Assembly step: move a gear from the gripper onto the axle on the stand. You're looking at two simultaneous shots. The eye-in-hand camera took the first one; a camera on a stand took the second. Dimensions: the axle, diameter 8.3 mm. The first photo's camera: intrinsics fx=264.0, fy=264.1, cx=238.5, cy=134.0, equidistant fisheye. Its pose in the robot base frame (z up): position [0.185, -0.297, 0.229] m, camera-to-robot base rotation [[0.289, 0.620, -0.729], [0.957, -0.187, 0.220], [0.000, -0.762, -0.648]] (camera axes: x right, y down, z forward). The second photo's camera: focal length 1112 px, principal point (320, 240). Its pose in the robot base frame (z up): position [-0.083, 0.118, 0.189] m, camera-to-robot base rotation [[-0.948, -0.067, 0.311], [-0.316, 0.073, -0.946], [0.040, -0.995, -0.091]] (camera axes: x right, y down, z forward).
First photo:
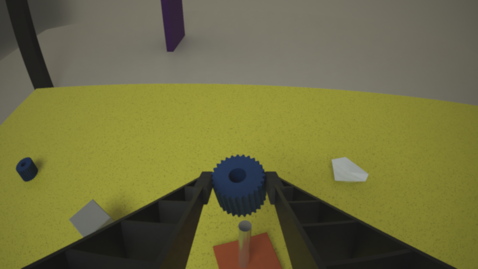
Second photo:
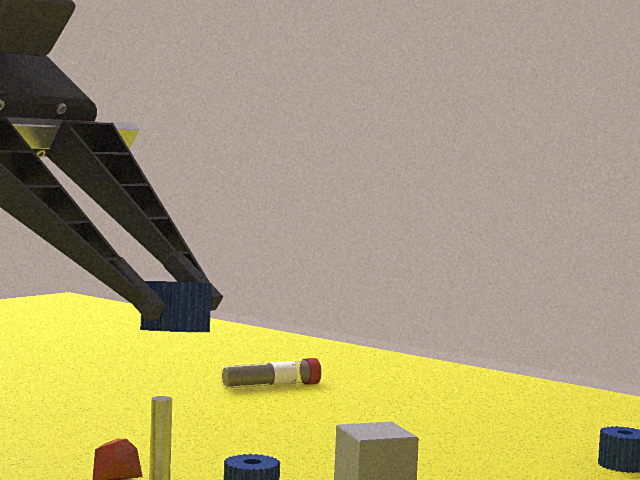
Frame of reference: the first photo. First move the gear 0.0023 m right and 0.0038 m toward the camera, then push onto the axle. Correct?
No. Swing the gear's rear end 7° right and 5° away from the camera, pivoting on its bottom. Then make that move, and slide it straight on.
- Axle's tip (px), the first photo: (245, 225)
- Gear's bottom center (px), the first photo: (241, 195)
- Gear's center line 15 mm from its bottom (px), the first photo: (238, 179)
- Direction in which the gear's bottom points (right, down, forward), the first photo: [0.12, 0.69, 0.71]
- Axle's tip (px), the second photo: (161, 398)
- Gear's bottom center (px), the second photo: (175, 331)
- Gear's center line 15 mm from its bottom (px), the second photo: (176, 292)
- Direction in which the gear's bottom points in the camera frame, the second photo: [-0.04, 1.00, -0.06]
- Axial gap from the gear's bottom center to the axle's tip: 0.0270 m
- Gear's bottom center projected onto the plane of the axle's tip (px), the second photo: (173, 399)
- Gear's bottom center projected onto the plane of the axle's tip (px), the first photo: (241, 220)
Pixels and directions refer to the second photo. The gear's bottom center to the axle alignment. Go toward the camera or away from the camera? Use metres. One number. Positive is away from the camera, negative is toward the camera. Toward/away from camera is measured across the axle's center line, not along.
0.0010
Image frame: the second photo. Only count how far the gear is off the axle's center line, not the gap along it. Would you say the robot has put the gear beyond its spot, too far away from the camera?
No
